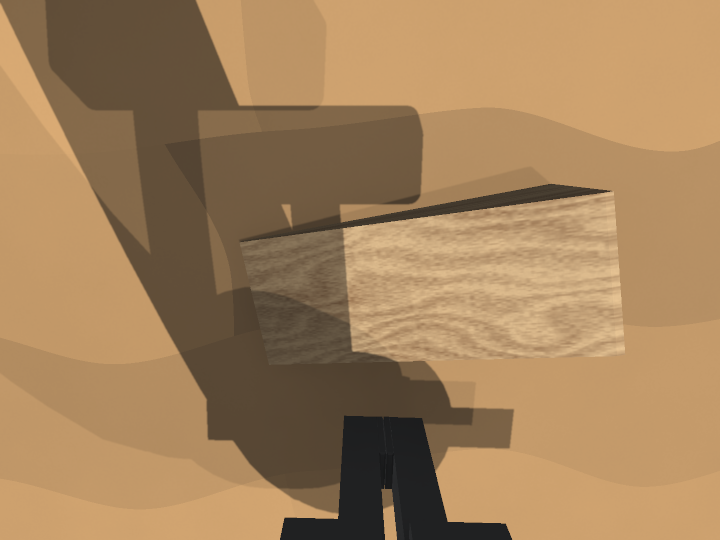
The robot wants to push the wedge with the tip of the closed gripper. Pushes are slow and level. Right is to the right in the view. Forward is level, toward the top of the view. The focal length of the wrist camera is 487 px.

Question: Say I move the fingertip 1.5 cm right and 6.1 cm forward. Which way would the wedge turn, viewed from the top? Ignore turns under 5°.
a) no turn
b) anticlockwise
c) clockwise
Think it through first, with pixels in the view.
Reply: The push goes from [382, 432] to [438, 236].
In the view, it goes mostly up.
The center of mass is at [456, 277].
The push's line passes left of the center of mass.
Pushing up, left of the center of mass, turns it clockwise.
Answer: c

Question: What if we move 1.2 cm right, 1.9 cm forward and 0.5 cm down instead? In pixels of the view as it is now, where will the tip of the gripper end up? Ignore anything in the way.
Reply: [419, 366]

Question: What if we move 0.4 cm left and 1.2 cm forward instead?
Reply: [367, 397]

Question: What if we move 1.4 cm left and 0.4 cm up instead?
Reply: [335, 440]
